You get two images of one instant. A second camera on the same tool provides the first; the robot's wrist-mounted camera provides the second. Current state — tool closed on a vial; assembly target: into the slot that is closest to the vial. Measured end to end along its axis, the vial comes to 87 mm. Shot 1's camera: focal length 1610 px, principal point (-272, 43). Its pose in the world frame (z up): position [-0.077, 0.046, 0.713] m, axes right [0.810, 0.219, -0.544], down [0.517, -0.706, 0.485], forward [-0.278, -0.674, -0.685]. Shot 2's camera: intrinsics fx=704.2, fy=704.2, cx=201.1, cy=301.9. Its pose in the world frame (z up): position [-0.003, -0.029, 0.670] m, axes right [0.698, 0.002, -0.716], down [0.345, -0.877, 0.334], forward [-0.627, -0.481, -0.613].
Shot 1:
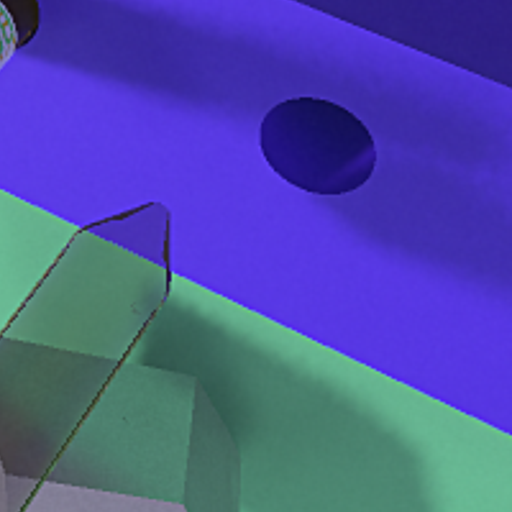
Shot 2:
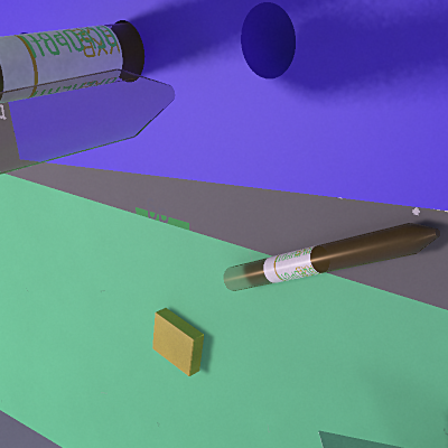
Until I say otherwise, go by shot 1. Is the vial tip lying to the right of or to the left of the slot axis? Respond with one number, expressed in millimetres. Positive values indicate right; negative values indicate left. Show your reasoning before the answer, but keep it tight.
Leading end at (157, 212), slot at (316, 146)
Gap along the axis ≈ 10.9 mm
Pushed straight in, it lands at (200, 146)
Its miss has a component of 99.1 px left
Scale that way ≈ 11.69 px/mm
Offset = 99.1 / 11.69 = 8.5 mm
Answer: -8.5
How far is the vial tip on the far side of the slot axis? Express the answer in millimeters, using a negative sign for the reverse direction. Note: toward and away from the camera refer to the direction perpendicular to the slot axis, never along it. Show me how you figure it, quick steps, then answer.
Shot 1: leading end at (157, 212), slot at (316, 146)
Shot 2: leading end at (169, 93), slot at (267, 41)
Let g be the gap along the axis, d the offset away from shot 1's camera, and s the offset to the right in shot 1
s ≈ -8.5 mm
In shot 1 it looks 11.3 mm out along the axis: 0.6 g + 0.8 d + 0.04 s = 11.3
In shot 2 it looks 4.7 mm across the axis (down is positive): 0.98 d + 0.19 s = 4.7
Solving: g = 10.8 mm, d = 6.4 mm
Answer: 6.4
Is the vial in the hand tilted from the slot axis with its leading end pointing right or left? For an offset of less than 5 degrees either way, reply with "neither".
neither
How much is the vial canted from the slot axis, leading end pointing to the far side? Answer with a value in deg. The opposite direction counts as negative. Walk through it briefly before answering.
Leading end at (157, 212)
20 mm back along its center line: (56, 354)
If it were straight, that would be at (66, 353)
The difference has a component of 5.6 px to the far side
At about 8.62 px/mm, that's 5.6 / 8.62 = 0.6 mm
Its back end leans asin(0.6 / 20) = 2° that way, so its leading end points to the near side
Answer: -2
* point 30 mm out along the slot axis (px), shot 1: (198, 358)
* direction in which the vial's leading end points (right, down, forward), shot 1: [0.57, -0.49, 0.65]
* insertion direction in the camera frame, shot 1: [0.54, -0.48, 0.68]
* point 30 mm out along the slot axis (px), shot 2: (90, 70)
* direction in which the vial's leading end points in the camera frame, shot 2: [0.73, -0.35, 0.58]
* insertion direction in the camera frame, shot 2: [0.72, -0.33, 0.61]
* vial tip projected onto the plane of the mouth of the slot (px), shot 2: (223, 82)
